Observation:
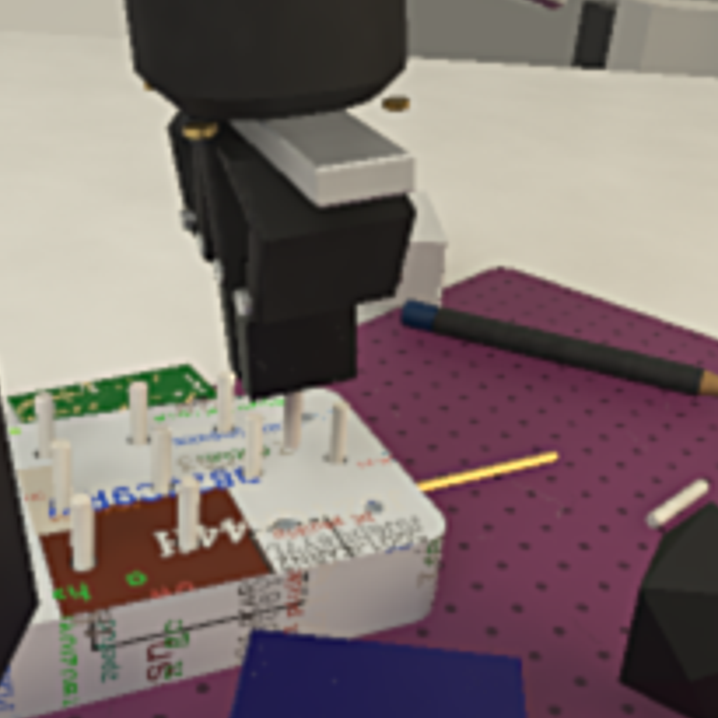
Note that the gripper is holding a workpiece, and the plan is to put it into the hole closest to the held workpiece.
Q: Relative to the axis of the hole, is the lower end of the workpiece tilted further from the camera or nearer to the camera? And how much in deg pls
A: 0 degrees
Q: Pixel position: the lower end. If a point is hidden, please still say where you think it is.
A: (290, 445)
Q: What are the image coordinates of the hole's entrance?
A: (284, 523)
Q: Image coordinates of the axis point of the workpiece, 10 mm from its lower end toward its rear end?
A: (293, 405)
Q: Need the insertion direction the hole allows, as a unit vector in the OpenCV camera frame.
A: [-0.10, 0.89, 0.45]
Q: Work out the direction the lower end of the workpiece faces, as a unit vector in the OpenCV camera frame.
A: [-0.10, 0.89, 0.45]
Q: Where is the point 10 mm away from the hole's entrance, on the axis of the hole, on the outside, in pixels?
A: (287, 486)
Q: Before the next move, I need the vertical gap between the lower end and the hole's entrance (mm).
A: 21.2
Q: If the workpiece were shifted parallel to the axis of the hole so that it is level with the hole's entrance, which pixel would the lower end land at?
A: (285, 524)
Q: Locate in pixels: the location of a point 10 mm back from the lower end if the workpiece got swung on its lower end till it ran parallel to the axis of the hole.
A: (293, 405)
